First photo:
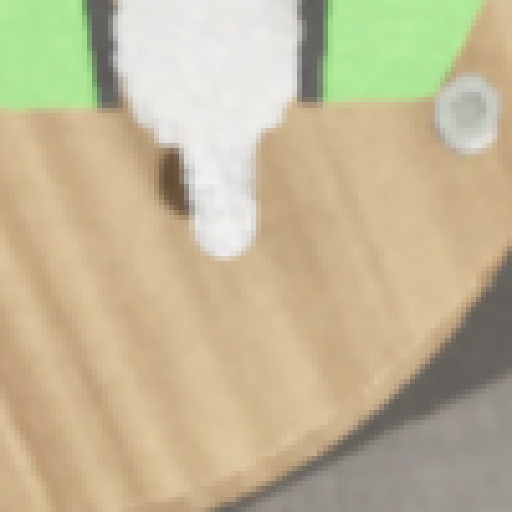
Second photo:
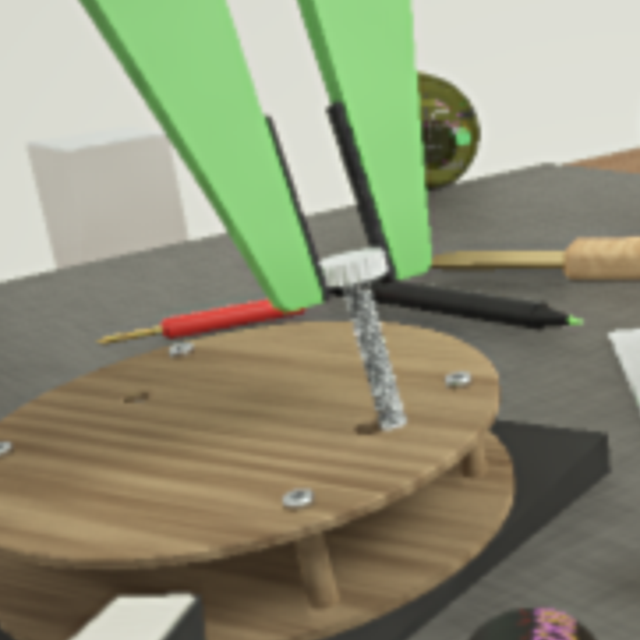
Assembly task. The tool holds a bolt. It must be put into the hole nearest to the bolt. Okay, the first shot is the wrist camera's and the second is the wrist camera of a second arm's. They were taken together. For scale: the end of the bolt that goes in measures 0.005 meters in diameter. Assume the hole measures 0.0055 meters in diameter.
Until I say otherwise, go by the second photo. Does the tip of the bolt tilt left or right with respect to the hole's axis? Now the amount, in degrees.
3 degrees right
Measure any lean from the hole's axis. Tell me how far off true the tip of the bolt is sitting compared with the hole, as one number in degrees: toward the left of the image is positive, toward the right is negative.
-3°
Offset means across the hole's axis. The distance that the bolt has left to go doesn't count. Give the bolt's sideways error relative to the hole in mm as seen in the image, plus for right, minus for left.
+3.9 mm
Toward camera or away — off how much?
2.1 mm toward the camera.
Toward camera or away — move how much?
2.1 mm away from the camera.
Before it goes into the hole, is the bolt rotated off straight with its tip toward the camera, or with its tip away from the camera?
It's rotated with its tip toward the camera.
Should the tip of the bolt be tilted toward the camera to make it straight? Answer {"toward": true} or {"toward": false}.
{"toward": false}
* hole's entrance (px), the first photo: (191, 175)
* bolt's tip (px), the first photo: (225, 224)
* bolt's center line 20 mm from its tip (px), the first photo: (214, 109)
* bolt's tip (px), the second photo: (393, 425)
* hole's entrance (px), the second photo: (371, 427)
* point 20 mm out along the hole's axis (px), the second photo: (349, 324)
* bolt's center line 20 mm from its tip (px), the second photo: (364, 319)
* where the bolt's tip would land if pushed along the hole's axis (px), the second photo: (393, 427)
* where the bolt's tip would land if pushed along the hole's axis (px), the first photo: (225, 225)
